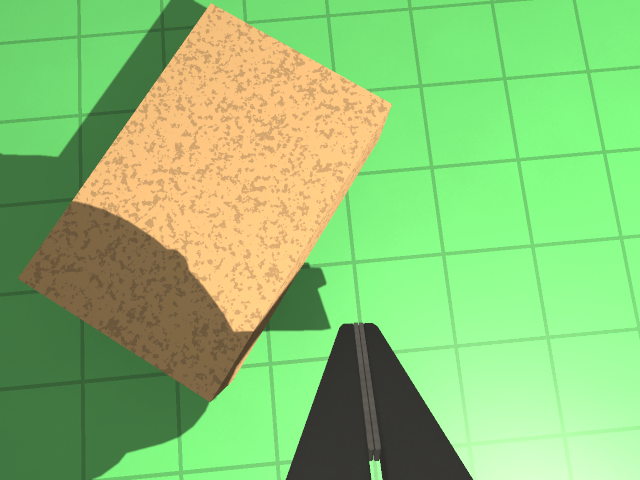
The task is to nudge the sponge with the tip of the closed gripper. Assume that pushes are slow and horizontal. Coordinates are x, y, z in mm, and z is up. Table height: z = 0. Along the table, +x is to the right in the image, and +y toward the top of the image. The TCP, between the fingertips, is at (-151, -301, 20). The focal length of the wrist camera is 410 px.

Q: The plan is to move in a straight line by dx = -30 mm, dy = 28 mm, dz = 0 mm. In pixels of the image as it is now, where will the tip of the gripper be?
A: (246, 222)

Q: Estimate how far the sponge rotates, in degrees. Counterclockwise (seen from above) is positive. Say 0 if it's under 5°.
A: 0

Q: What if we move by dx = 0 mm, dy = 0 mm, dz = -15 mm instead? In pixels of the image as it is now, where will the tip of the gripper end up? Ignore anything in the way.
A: (353, 324)

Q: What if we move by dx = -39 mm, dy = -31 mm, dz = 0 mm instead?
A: (205, 452)

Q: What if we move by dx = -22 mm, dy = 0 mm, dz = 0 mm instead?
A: (275, 328)

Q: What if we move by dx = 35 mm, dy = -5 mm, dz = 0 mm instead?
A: (492, 347)

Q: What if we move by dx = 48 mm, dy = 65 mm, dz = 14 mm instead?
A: (549, 69)
